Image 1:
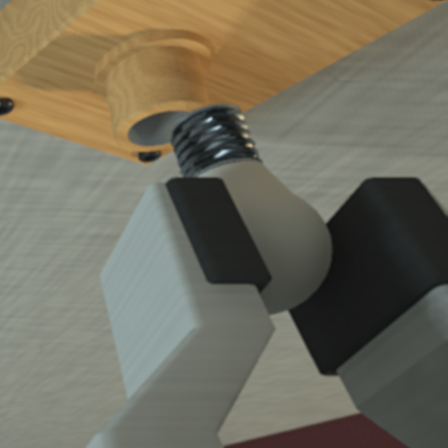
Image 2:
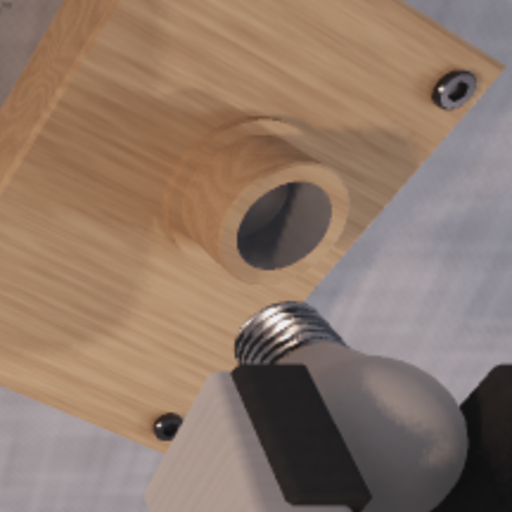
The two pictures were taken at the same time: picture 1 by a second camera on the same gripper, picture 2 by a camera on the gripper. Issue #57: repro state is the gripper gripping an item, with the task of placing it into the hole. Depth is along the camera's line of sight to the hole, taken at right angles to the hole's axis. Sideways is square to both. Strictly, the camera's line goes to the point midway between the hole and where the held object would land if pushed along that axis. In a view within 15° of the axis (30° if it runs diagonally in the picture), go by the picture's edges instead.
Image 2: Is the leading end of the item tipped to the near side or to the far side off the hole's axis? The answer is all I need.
far side
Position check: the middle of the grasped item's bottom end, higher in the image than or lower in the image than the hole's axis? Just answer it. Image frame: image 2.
lower
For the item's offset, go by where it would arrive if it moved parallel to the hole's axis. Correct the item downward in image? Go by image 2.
No
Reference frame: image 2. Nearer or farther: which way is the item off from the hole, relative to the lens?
Farther
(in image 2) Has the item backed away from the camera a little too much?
Yes
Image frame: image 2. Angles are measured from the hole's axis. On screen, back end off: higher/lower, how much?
Lower, 5°
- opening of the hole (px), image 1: (161, 129)
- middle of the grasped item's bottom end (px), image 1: (203, 122)
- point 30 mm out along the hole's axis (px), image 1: (188, 270)
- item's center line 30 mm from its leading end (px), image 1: (259, 277)
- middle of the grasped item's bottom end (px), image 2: (276, 337)
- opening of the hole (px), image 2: (283, 227)
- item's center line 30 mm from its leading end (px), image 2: (374, 468)
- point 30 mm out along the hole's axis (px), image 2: (412, 325)
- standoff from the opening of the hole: 7 mm
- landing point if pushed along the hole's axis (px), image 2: (253, 314)
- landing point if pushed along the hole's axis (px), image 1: (196, 88)
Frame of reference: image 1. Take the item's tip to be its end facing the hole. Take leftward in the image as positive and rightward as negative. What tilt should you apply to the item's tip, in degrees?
-6°
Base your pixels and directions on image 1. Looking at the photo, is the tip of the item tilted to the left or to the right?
To the left.
